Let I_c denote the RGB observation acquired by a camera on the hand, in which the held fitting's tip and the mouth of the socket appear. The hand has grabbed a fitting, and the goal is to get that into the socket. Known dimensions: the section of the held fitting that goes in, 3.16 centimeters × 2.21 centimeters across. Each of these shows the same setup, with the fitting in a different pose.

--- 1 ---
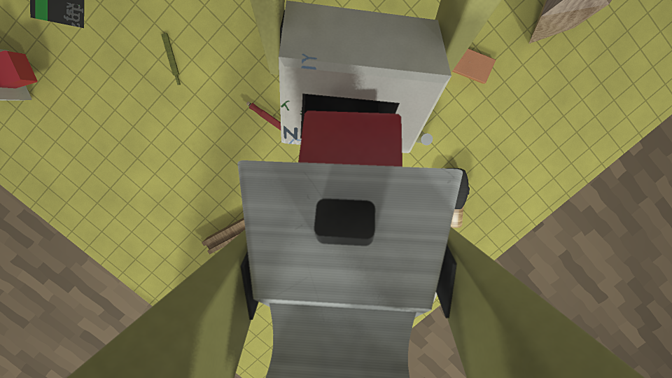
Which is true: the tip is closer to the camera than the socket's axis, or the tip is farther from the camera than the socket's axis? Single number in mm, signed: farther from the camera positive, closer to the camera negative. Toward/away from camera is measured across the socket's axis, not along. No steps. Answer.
-5.4
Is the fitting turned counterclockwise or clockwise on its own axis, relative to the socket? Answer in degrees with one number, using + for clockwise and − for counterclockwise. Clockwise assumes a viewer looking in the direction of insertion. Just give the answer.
-9
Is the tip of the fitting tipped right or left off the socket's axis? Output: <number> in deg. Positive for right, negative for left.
4
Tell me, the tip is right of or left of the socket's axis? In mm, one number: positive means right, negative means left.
2.2
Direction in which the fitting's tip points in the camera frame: [0.06, -0.90, 0.44]

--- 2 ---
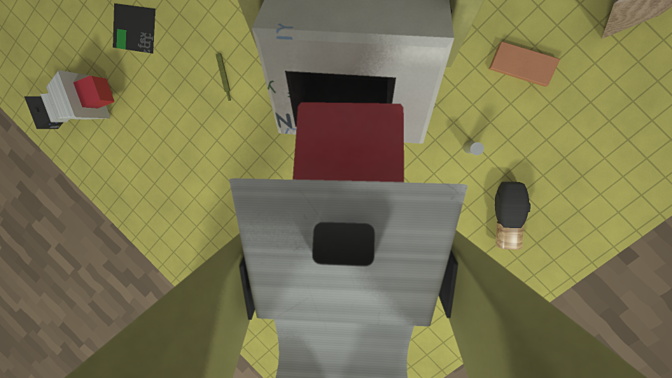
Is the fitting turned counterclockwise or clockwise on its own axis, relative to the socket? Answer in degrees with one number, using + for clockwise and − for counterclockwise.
0
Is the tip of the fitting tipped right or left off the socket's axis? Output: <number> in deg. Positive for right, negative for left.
-5
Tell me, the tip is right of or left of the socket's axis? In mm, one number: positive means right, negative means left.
4.2
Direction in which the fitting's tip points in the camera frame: [0.04, -0.97, 0.24]

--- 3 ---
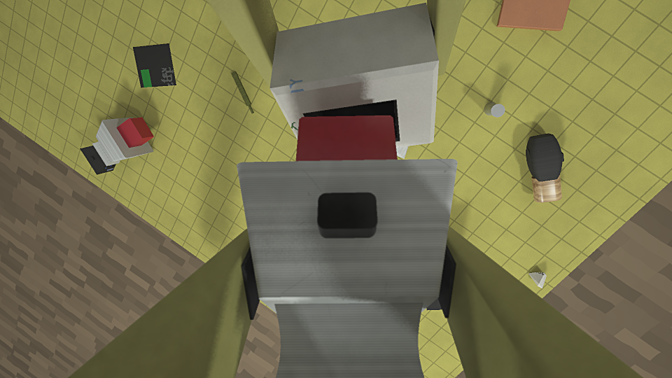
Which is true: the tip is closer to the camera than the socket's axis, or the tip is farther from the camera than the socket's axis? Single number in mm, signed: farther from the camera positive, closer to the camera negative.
-6.8
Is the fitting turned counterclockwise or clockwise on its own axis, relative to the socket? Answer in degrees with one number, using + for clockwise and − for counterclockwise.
10
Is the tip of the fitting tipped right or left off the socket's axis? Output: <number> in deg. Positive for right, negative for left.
0
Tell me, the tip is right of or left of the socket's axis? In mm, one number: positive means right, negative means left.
-3.2
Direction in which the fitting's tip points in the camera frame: [0.00, -0.87, 0.50]

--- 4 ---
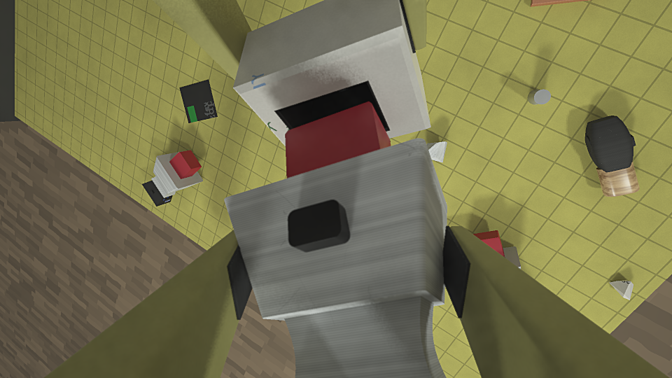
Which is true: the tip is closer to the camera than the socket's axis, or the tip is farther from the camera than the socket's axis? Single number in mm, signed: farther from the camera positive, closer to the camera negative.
1.9
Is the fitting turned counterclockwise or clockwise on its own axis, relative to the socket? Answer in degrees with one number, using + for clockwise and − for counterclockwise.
0
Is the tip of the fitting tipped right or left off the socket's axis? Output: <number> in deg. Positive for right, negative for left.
-7
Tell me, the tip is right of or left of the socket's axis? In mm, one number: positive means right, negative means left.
1.8
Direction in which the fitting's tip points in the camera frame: [-0.11, -0.88, 0.46]

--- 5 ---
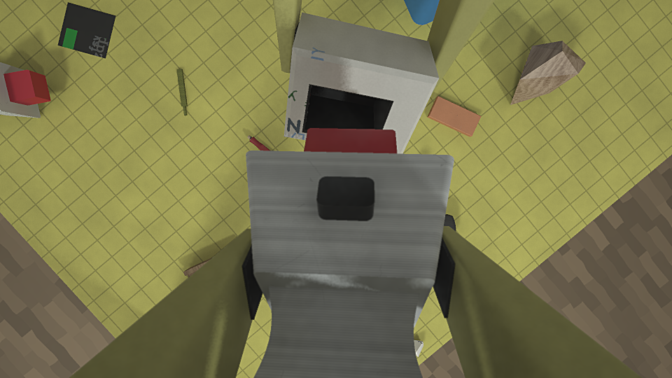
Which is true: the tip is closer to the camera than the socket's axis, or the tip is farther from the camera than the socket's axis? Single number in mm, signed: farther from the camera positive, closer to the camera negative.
-0.5
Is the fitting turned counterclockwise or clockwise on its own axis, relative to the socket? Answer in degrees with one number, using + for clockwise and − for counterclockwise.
-13
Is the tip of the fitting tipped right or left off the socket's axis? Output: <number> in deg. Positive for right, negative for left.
1
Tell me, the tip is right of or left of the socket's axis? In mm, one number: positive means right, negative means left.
2.8
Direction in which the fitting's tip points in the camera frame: [0.05, -0.76, 0.65]

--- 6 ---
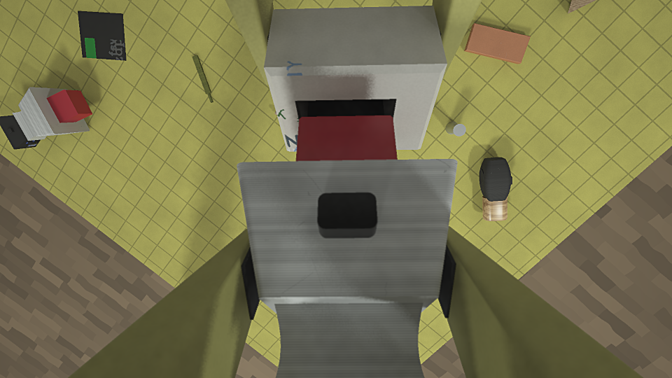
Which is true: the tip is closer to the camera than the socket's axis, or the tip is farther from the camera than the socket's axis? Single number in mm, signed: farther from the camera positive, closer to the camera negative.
0.0
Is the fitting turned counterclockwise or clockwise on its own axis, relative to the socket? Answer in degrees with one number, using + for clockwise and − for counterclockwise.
0
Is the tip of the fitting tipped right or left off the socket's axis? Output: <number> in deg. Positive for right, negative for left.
0
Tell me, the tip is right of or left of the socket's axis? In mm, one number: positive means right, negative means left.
0.0
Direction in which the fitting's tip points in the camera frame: [0.00, -0.87, 0.50]
